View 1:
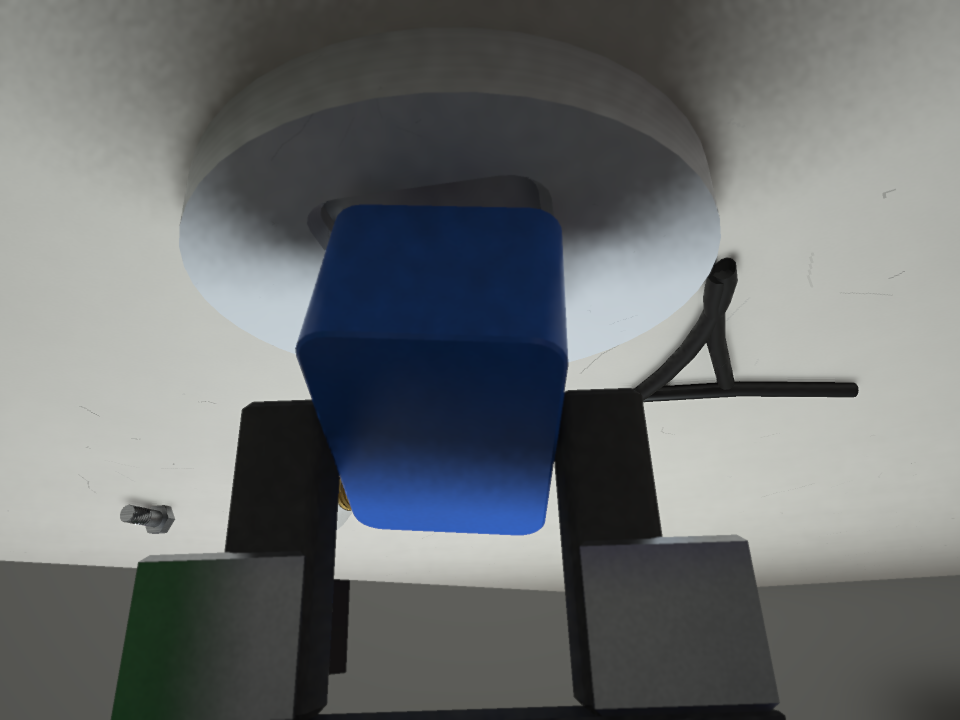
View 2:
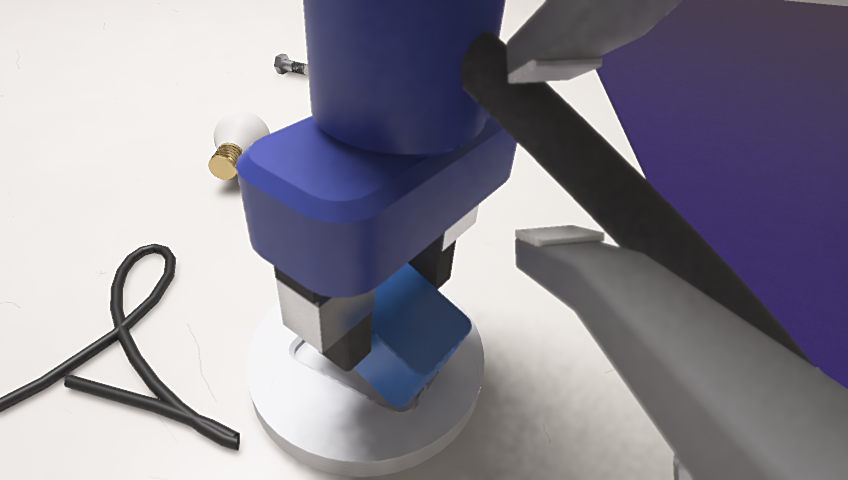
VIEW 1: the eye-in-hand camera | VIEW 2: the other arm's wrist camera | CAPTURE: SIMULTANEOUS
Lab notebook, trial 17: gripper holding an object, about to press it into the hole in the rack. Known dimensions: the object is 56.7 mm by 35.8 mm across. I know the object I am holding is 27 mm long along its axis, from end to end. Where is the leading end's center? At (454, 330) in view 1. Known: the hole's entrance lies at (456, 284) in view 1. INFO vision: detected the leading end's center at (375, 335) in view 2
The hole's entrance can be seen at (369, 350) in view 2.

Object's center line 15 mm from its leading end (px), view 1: (447, 395)
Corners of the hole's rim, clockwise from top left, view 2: (339, 298), (448, 348), (406, 414), (288, 351)
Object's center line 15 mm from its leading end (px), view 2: (386, 315)
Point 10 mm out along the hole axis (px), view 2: (369, 335)
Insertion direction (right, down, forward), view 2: [-0.07, 0.77, 0.64]
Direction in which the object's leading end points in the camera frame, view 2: [-0.35, 0.65, 0.68]
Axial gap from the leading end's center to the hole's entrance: 11.4 mm
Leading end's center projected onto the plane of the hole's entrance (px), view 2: (375, 353)
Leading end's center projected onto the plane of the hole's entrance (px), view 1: (452, 276)
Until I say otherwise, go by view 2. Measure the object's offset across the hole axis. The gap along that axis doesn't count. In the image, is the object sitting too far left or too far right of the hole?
Right
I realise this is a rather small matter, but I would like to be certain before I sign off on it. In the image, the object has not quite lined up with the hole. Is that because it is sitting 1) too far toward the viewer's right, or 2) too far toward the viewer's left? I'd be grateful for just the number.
1
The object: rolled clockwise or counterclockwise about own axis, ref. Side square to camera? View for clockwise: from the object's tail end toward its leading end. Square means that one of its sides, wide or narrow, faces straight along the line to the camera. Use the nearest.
Clockwise
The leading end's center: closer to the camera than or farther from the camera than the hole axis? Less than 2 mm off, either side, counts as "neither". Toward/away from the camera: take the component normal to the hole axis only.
neither
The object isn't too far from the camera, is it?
No, it isn't.
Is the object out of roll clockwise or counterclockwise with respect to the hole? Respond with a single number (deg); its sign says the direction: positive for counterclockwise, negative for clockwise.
-8.9
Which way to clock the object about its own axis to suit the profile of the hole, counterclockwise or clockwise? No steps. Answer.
Counterclockwise
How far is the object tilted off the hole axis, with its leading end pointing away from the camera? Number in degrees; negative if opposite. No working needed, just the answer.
7.9
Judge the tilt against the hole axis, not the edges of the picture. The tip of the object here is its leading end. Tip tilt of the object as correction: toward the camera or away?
As correction, the tip should be tilted 7.9° toward the camera.
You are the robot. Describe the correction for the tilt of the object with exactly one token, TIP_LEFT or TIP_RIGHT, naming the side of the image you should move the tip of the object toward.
TIP_RIGHT
